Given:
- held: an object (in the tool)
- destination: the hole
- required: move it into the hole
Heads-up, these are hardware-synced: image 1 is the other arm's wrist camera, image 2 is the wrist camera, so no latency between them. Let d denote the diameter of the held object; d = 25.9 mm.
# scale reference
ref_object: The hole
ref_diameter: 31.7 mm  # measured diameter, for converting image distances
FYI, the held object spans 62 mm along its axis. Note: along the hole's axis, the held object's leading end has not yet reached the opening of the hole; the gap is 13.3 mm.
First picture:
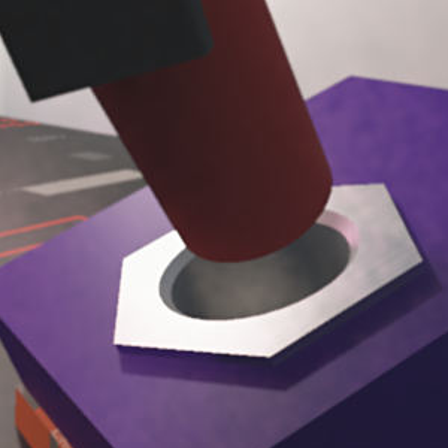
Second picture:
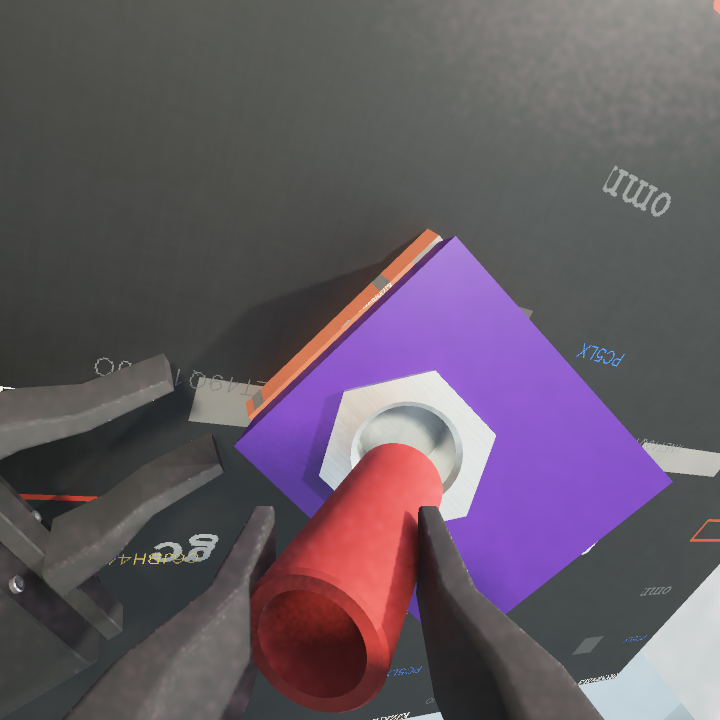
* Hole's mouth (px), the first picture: (255, 260)
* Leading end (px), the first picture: (251, 199)
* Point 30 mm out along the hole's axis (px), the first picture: (203, 98)
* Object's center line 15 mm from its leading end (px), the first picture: (217, 130)
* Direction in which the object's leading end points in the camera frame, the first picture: [0.44, 0.60, 0.67]
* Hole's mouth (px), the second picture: (406, 455)
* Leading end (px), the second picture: (397, 486)
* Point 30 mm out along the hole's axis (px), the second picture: (418, 502)
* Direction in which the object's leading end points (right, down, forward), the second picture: [0.30, -0.15, 0.94]
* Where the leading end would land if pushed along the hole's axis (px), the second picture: (394, 467)
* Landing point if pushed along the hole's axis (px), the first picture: (273, 269)
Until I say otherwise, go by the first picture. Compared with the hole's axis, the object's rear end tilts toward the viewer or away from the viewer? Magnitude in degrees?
16° toward
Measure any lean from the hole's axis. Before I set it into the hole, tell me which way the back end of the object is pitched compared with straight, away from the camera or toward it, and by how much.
Toward the camera by 16°
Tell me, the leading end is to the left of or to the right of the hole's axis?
Right
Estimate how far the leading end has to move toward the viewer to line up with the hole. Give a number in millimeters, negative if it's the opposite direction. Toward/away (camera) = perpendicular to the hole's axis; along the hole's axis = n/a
-4.9
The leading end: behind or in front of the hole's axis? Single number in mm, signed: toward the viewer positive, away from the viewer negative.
4.9
